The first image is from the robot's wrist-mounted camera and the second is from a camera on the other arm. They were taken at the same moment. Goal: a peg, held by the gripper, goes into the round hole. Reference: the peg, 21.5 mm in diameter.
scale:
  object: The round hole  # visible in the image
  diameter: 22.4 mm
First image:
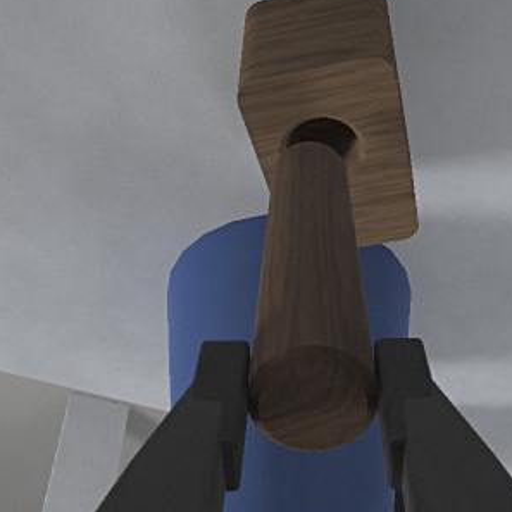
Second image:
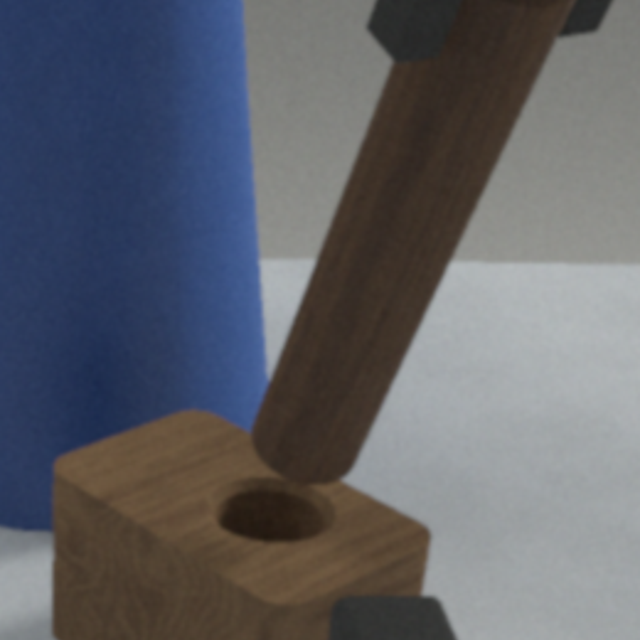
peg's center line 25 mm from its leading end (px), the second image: (339, 361)

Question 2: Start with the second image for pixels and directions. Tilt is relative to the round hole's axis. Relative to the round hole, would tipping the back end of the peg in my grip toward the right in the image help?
No
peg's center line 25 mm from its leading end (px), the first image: (310, 208)
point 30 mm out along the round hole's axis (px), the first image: (323, 222)
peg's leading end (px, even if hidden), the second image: (301, 450)

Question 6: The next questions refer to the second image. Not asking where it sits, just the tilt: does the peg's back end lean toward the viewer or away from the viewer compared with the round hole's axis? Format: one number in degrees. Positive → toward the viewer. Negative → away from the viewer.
+18

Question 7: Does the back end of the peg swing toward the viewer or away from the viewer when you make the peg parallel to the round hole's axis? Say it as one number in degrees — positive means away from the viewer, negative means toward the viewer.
+18
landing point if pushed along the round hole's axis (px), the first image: (309, 145)
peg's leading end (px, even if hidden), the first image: (309, 176)
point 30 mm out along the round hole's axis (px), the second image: (283, 374)
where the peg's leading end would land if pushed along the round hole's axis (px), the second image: (294, 511)
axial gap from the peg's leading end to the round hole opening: 13.9 mm
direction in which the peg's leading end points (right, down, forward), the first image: [-0.01, -0.52, 0.85]
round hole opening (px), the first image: (323, 152)
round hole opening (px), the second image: (270, 509)

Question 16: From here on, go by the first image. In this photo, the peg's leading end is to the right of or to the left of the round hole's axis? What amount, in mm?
3.9 mm left
